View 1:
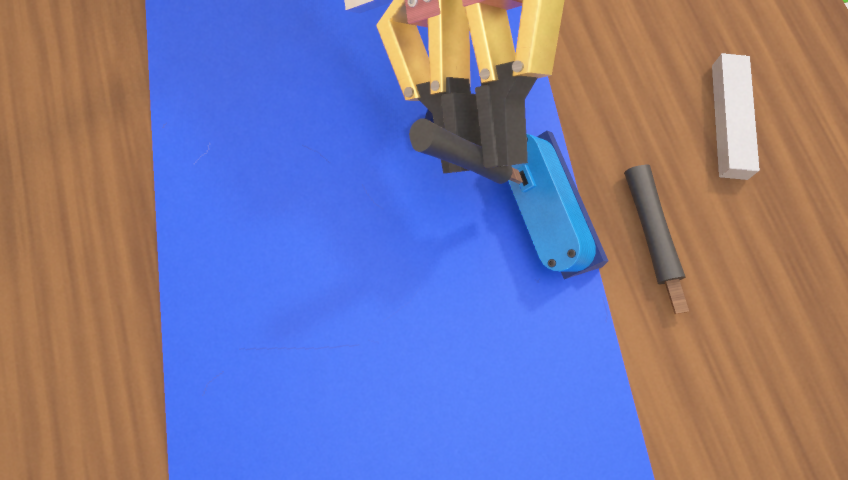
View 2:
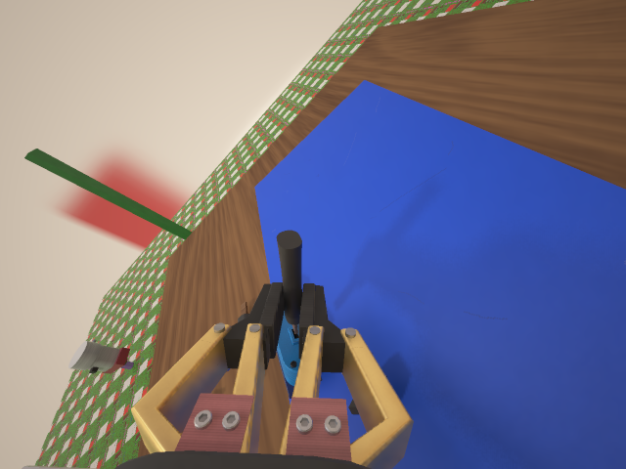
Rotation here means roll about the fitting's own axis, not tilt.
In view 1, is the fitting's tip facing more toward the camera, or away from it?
Away

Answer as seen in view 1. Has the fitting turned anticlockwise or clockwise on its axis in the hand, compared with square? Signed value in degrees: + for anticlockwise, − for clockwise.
+23

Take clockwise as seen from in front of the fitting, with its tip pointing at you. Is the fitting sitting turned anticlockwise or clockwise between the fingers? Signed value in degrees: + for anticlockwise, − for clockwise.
-23

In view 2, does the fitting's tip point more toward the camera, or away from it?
Away
